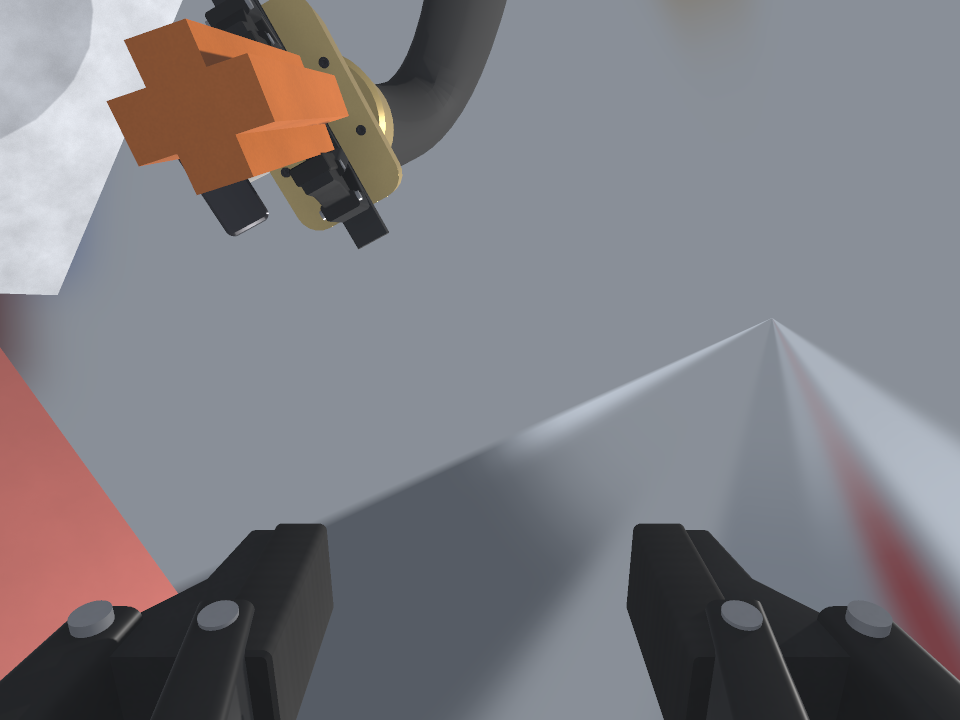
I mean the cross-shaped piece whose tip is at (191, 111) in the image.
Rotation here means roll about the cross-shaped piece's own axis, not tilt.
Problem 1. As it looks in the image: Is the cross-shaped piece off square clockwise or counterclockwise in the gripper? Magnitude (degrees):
11° clockwise
